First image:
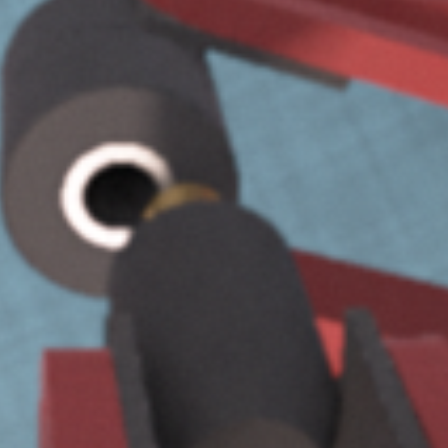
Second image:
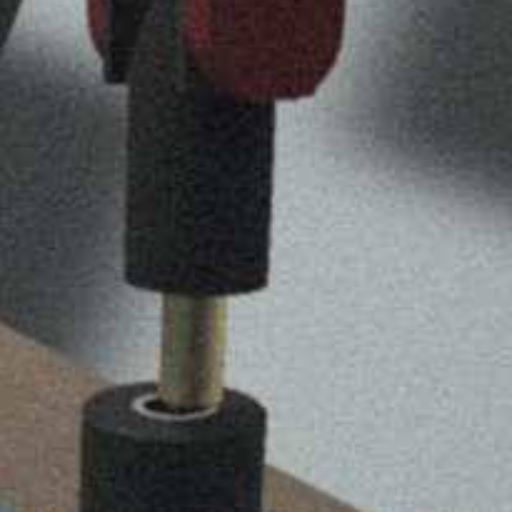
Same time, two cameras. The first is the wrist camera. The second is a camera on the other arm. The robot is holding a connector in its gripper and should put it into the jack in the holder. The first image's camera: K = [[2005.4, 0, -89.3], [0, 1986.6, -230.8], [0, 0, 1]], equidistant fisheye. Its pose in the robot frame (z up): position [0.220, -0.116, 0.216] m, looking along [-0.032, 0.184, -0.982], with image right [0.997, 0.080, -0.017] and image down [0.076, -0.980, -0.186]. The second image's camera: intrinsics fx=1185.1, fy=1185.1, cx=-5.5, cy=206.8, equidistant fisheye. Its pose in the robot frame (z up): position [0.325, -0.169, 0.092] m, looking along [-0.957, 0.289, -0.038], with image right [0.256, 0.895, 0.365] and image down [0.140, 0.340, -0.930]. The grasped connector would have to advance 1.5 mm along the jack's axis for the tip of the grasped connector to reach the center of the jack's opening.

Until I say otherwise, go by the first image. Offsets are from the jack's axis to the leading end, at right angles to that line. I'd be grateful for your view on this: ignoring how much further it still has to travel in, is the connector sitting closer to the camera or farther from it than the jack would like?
farther
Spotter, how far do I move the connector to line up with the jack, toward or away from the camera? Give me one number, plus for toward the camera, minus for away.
+1.7 mm
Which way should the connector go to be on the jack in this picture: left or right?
left
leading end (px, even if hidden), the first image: (185, 215)
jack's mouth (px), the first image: (120, 195)
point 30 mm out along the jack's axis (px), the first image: (147, 409)
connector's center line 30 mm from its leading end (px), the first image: (238, 434)
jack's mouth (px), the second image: (174, 406)
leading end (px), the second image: (189, 405)
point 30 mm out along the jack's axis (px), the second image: (183, 67)
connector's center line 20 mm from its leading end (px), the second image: (199, 172)
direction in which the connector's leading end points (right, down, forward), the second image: [-0.01, 0.99, 0.16]
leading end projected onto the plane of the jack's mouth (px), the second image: (188, 421)
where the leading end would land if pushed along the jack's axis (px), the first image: (183, 207)
